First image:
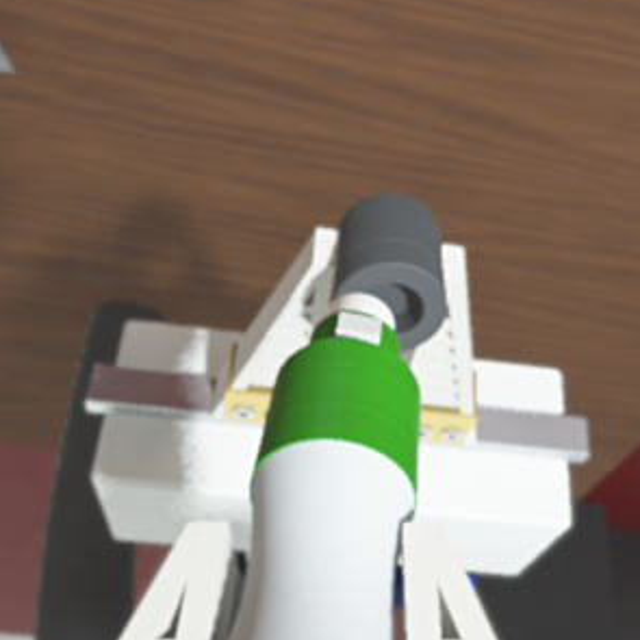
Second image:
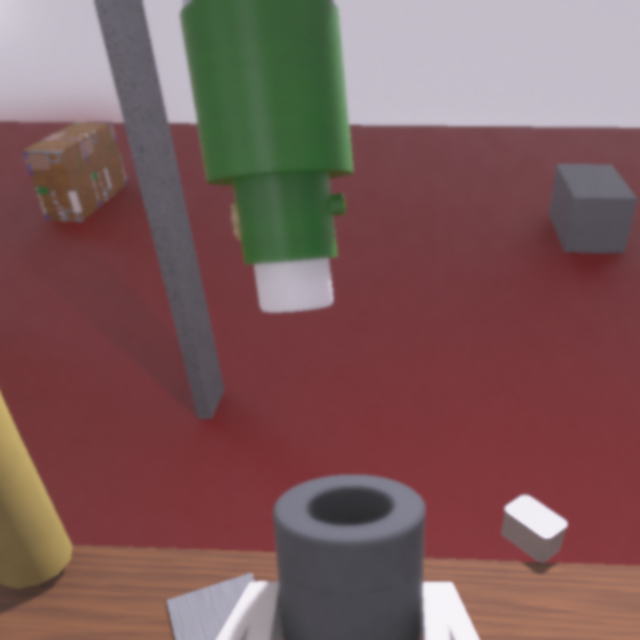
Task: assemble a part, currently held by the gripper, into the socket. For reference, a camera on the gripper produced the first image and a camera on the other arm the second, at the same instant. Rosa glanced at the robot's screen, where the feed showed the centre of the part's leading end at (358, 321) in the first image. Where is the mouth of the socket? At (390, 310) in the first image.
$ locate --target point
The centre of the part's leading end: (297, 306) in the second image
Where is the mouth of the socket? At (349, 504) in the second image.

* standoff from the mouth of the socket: 24 mm
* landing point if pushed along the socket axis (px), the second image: (305, 460)
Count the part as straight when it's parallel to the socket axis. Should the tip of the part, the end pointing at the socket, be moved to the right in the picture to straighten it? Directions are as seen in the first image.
No
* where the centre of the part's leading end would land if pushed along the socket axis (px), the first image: (359, 231)
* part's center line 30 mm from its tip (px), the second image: (267, 67)
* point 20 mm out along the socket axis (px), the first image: (392, 385)
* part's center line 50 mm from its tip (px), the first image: (317, 604)
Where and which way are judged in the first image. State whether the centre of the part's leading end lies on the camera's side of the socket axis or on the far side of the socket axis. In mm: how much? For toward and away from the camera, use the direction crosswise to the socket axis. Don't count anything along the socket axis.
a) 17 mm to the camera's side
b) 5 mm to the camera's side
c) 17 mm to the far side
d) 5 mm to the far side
a
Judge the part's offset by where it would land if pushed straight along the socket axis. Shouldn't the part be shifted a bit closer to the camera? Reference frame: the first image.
No
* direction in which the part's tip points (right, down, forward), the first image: [0.06, -0.63, 0.77]
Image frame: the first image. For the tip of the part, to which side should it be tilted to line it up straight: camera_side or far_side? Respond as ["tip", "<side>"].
["tip", "camera_side"]
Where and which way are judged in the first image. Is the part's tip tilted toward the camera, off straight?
No.
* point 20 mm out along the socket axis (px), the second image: (346, 362)
